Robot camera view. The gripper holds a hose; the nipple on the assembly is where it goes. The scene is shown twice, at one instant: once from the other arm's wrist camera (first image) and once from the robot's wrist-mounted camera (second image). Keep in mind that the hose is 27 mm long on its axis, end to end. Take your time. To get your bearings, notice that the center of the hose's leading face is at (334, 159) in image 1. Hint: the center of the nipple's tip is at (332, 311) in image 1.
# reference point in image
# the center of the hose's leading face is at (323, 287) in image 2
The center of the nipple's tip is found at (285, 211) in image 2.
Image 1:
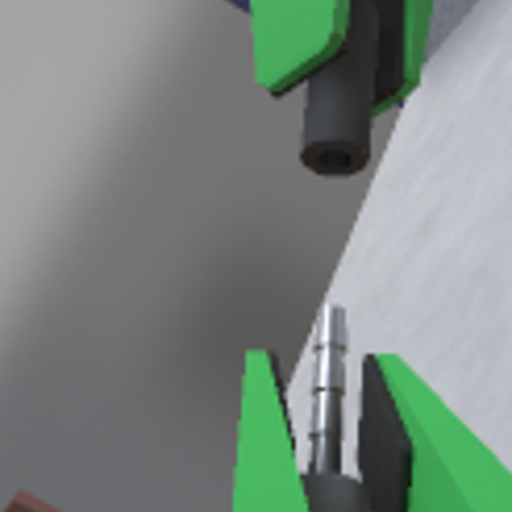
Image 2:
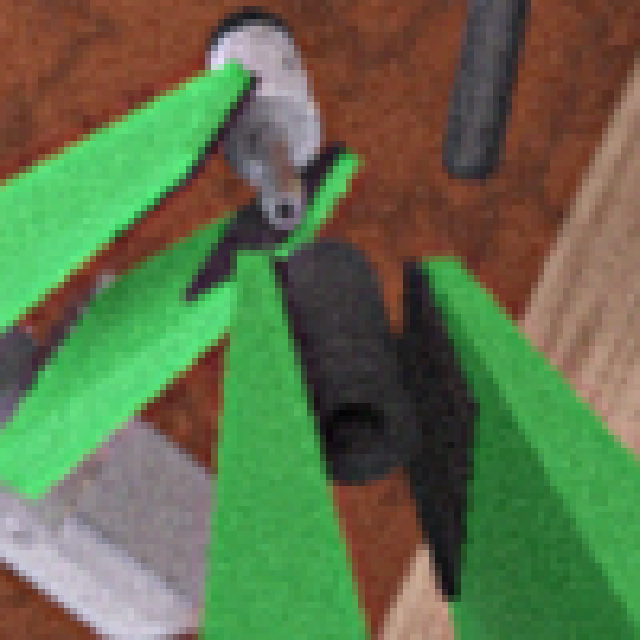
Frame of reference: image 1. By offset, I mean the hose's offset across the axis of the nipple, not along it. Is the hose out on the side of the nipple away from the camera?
Yes

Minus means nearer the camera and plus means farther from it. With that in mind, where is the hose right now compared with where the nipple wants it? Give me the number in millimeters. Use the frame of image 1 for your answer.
+2.8 mm
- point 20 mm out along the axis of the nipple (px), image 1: (337, 189)
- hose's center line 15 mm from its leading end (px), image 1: (341, 78)
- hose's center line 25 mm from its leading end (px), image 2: (352, 418)
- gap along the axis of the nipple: 27.1 mm
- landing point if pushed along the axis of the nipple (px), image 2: (299, 189)
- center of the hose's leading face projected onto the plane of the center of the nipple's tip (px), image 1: (326, 320)

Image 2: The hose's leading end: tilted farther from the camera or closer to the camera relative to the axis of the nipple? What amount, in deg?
closer, 2.4 deg
